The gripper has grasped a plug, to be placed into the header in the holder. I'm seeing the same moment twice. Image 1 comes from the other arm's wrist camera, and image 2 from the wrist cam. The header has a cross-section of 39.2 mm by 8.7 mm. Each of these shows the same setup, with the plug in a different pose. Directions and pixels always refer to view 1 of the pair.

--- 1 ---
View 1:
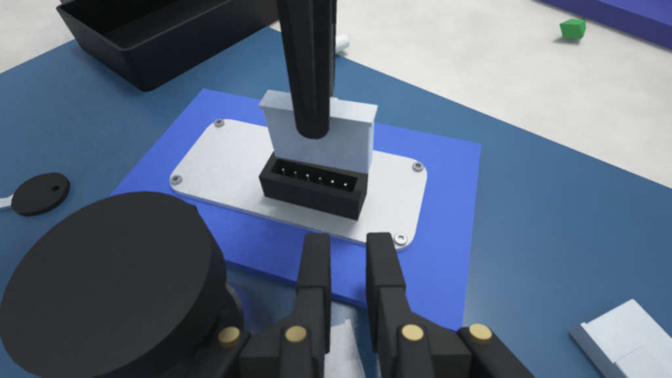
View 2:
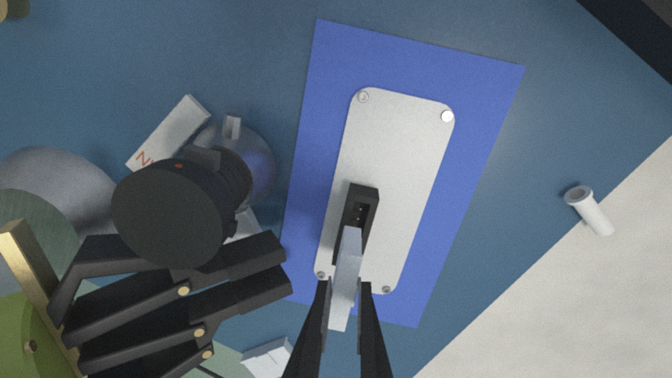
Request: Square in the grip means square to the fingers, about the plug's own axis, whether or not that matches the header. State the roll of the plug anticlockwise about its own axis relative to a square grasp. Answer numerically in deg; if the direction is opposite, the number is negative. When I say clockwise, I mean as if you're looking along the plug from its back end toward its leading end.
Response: -11

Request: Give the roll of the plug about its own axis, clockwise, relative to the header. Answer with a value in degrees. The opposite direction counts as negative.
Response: -2

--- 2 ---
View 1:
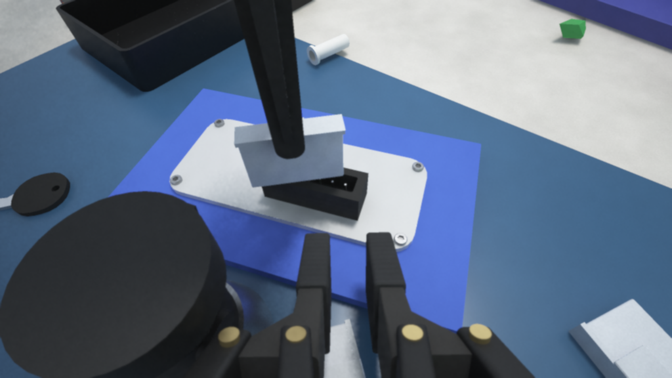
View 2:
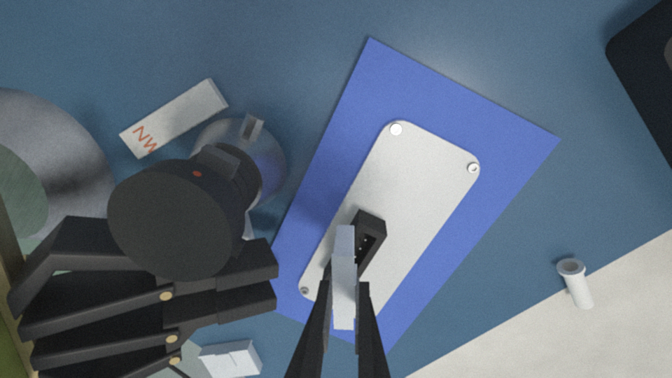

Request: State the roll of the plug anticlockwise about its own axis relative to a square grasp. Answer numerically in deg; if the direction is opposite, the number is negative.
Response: 0

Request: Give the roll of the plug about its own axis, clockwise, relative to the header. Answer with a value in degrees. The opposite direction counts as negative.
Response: -27

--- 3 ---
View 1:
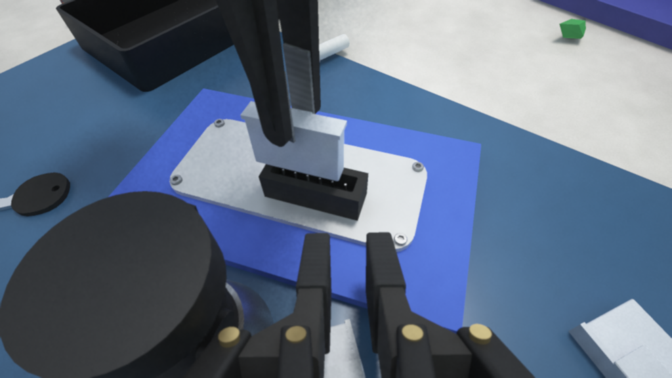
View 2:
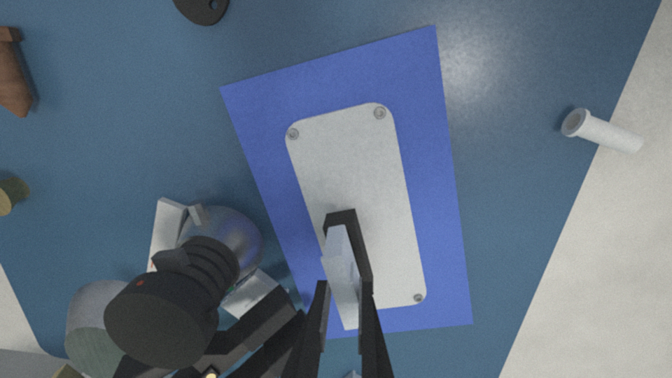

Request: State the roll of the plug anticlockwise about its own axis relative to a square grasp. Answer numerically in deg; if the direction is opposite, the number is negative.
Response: 14

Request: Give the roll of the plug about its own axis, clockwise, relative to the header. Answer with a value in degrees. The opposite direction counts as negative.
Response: 0

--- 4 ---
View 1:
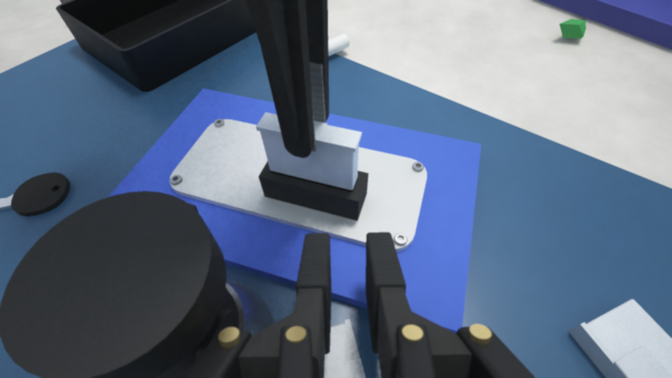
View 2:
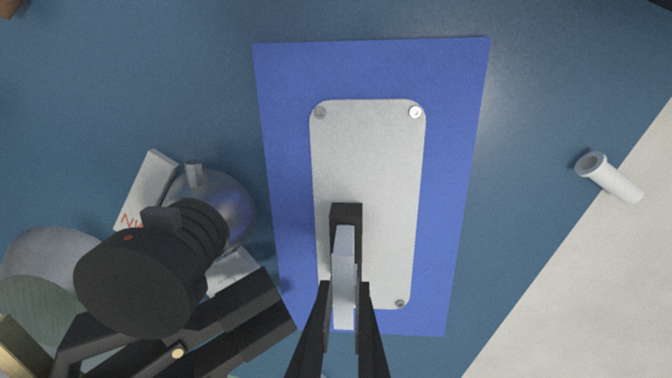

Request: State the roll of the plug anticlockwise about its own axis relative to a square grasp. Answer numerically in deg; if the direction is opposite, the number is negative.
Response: 0

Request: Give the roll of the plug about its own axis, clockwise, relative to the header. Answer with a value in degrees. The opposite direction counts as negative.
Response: 0
